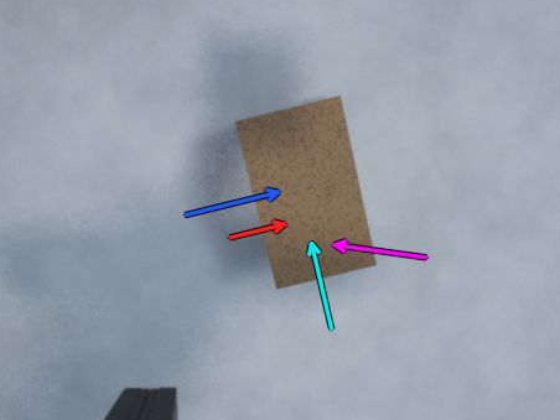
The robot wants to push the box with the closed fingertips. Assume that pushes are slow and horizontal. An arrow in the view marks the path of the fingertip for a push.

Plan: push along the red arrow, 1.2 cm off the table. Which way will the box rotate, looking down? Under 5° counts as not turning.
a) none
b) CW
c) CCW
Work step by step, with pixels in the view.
The push goes from [230, 237] to [284, 224].
In the view, it goes mostly right.
The center of mass is at [300, 188]. Projected to the push's height, it's at [296, 185].
The push's line passes below the center of mass.
Pushing right, below the center of mass, turns it counterclockwise.
Answer: c
